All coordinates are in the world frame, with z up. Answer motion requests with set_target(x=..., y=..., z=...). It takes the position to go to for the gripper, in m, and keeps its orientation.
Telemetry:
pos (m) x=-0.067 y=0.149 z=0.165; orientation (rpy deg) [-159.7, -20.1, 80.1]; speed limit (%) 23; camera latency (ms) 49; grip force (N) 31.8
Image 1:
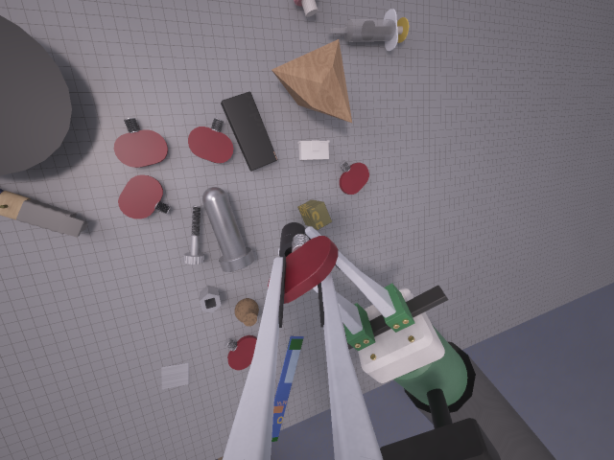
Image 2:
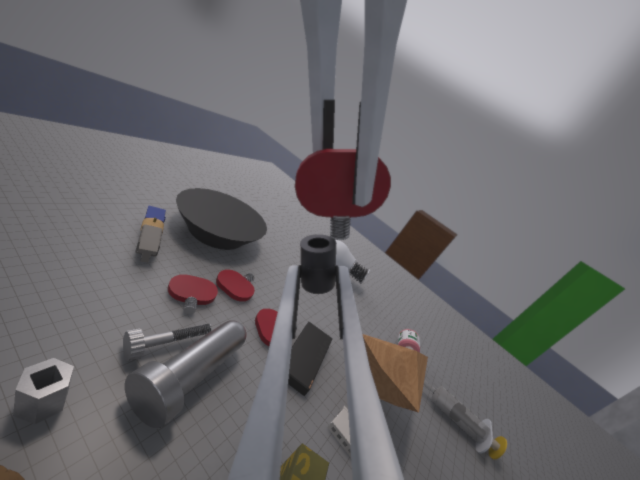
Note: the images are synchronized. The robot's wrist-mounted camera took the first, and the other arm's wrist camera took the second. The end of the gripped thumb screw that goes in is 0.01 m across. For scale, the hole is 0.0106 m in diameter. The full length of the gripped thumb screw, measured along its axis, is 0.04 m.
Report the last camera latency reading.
49 ms
